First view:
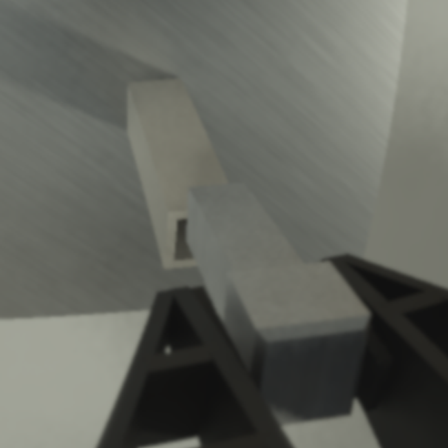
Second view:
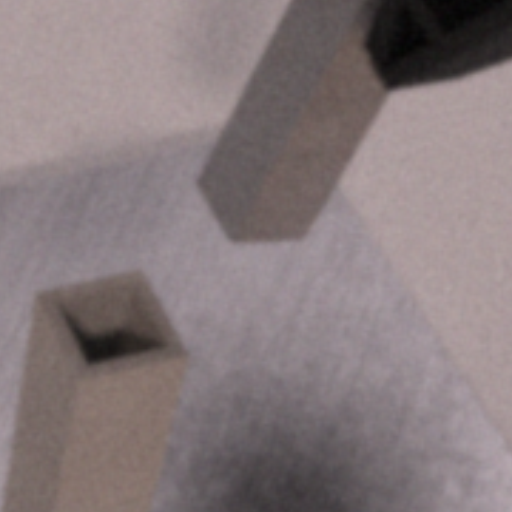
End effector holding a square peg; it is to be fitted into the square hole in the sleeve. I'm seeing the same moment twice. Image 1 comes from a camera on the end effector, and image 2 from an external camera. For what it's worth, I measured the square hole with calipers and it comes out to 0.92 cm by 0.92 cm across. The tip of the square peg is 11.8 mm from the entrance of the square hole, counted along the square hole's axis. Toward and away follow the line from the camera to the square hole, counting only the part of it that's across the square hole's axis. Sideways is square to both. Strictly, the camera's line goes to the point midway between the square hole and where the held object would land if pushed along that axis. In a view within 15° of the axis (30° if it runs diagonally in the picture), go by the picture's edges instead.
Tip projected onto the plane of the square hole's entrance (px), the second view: (228, 285)
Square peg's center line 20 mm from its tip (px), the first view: (246, 266)
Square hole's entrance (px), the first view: (200, 238)
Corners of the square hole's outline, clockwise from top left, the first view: (177, 219), (228, 214), (222, 256), (173, 260)
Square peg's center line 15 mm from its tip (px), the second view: (305, 108)
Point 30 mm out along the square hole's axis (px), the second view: (150, 132)
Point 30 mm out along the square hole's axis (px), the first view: (238, 360)
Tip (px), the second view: (247, 214)
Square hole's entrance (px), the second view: (111, 323)

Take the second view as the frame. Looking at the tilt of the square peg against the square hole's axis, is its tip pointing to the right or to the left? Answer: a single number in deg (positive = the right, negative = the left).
-11

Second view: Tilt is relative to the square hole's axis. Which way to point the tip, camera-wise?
Away from the camera.

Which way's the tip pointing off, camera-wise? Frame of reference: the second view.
Toward the camera.
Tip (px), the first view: (214, 211)

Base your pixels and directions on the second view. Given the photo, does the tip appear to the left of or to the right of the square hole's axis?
Right

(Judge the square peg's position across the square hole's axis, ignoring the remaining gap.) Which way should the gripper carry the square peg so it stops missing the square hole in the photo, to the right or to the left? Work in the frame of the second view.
It should carry it to the left.
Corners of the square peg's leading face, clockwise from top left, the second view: (193, 186), (265, 183), (302, 243), (229, 246)
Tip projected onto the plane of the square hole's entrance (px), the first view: (198, 169)

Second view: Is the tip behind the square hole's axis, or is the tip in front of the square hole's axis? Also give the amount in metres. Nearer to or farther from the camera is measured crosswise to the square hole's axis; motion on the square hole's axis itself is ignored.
0.0091 m behind

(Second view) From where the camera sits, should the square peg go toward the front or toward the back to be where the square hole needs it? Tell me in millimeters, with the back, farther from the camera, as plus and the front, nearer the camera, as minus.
-9.1 mm

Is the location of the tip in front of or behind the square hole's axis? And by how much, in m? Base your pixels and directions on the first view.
0.0139 m in front

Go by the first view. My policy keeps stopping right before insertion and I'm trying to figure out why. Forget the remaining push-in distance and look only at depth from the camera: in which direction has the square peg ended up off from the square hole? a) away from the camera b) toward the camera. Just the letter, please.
b
